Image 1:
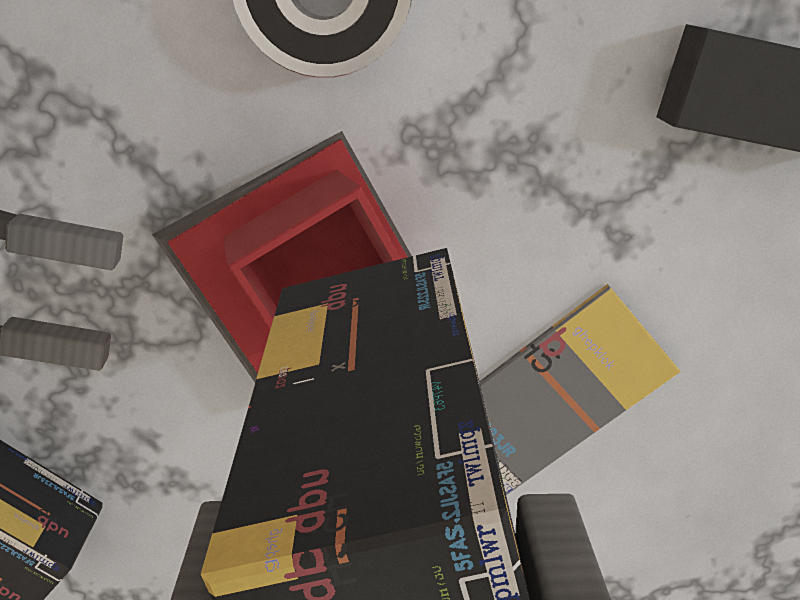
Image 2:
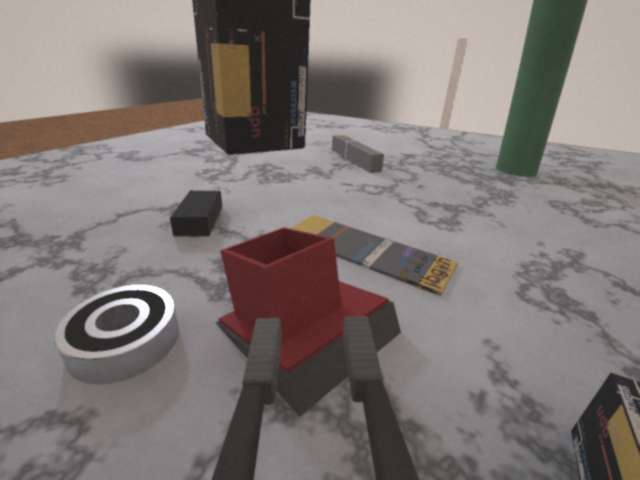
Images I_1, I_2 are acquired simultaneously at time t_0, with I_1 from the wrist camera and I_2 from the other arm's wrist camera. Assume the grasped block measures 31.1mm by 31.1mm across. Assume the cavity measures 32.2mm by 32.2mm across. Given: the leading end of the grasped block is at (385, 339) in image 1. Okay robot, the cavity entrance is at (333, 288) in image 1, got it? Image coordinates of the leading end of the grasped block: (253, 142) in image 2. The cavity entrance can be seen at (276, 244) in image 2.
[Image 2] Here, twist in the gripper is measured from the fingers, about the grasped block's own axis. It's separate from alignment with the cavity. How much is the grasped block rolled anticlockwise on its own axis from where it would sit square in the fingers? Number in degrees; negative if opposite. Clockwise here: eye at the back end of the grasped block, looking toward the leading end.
14
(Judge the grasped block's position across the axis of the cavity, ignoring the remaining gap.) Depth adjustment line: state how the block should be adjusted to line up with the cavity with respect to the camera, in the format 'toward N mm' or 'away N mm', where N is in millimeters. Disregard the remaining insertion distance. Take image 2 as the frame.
toward 2.9 mm
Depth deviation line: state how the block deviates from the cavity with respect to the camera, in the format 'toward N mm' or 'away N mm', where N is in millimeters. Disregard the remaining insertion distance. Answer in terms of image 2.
away 2.9 mm
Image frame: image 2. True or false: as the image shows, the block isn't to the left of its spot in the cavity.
False
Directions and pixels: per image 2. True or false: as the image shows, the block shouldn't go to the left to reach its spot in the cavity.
True
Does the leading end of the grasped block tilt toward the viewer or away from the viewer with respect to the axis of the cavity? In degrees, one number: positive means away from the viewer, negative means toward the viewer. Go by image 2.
12
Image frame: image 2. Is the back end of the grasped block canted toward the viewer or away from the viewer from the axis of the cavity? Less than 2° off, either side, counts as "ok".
Toward
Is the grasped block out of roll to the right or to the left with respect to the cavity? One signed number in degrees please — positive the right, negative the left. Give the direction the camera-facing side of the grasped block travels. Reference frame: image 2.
-14
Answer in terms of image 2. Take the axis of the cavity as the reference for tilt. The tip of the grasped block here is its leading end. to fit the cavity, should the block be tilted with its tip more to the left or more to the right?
right
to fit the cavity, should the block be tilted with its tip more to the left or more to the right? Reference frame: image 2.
right
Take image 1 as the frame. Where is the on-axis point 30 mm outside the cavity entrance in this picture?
(356, 326)
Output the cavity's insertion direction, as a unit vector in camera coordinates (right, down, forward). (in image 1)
[-0.24, -0.27, 0.93]
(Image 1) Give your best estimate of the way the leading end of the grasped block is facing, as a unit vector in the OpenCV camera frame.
[-0.02, -0.41, 0.91]
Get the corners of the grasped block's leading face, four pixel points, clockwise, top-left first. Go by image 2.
(208, 136), (273, 133), (302, 148), (228, 155)
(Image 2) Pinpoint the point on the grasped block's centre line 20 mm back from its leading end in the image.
(251, 89)
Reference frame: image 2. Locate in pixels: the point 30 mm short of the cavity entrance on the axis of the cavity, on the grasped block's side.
(264, 176)
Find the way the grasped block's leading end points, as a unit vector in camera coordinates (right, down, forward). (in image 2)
[-0.06, 0.88, 0.48]
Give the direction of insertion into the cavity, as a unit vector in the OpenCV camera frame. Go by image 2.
[0.13, 0.94, 0.31]
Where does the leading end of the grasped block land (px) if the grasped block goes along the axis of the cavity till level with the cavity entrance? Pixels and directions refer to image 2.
(271, 242)
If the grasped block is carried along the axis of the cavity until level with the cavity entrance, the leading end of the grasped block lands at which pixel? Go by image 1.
(345, 281)
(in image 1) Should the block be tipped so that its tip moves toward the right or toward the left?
Its tip should move toward the left.
